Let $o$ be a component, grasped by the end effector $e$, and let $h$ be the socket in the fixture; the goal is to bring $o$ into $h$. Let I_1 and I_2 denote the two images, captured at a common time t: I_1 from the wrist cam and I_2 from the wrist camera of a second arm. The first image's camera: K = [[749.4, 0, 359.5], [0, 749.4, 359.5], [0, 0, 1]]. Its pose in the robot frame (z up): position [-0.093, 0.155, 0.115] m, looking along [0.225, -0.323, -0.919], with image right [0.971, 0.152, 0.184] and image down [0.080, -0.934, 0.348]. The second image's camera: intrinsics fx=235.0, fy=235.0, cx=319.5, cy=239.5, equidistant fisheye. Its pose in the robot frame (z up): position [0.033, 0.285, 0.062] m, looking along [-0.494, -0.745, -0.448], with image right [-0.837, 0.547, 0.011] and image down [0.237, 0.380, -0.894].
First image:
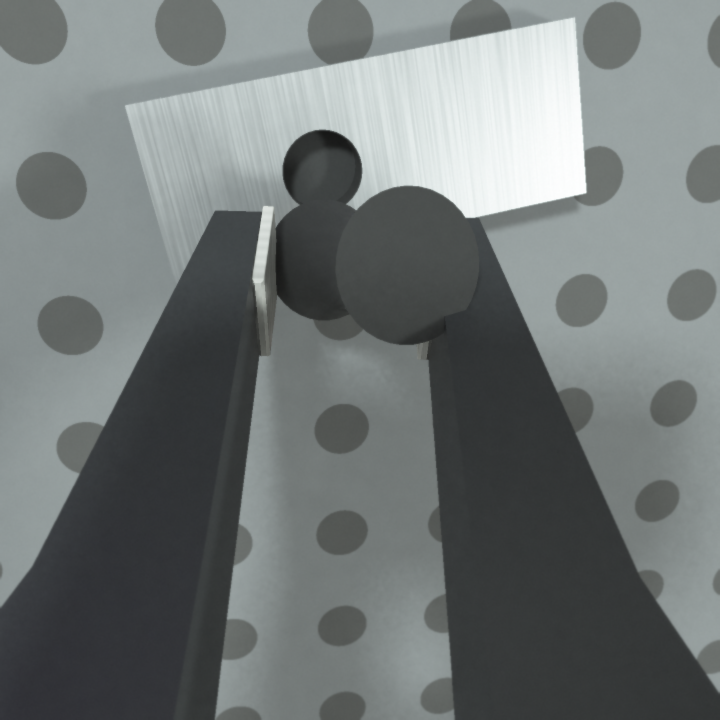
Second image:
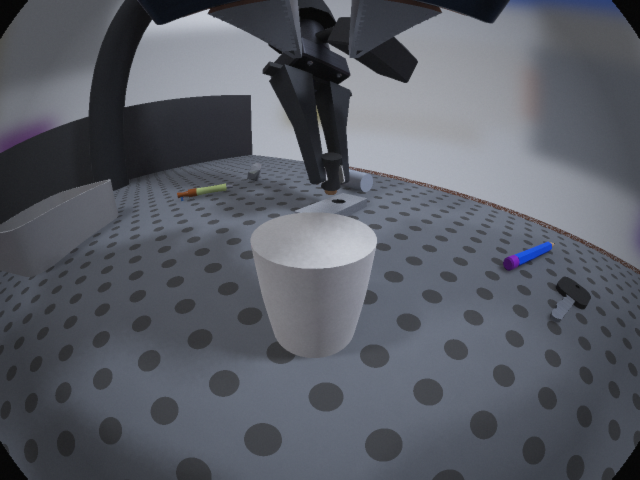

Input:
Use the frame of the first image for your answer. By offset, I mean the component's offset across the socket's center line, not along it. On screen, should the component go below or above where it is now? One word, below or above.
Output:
above

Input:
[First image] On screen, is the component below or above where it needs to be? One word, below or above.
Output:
below

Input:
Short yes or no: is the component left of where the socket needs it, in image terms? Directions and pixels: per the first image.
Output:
Yes

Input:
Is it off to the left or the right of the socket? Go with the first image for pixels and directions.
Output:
left

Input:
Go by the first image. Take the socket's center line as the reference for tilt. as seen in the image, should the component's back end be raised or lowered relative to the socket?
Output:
it should be lowered.

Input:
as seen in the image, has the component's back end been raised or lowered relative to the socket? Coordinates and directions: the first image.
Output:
it's been raised.

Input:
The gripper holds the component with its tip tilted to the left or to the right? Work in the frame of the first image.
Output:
The tip is tilted to the left.

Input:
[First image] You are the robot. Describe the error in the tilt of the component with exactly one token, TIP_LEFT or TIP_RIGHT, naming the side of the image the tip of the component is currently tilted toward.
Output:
TIP_LEFT

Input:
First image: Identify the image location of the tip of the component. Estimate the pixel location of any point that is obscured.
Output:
[312, 259]

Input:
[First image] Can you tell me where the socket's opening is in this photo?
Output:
[322, 171]

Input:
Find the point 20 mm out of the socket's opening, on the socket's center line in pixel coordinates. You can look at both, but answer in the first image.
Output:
[346, 191]

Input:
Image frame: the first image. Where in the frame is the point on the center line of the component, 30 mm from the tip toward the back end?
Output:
[402, 266]

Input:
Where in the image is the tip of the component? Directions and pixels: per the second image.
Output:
[330, 192]

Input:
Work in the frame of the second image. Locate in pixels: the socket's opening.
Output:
[338, 201]

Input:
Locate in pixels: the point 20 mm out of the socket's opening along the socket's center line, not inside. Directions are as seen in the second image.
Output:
[339, 176]

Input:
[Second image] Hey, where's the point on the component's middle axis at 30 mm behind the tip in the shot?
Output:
[331, 158]

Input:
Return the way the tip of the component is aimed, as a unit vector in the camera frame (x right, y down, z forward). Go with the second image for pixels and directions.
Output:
[0.01, 0.74, 0.67]

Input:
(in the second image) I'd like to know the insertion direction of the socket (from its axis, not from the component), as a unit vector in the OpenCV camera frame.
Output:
[-0.01, 0.89, 0.45]

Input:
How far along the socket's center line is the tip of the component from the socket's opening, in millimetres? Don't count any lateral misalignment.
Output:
5 mm

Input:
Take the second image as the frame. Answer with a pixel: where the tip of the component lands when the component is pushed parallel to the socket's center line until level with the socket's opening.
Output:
[330, 197]

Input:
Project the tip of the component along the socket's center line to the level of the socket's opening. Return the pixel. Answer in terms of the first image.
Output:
[308, 252]
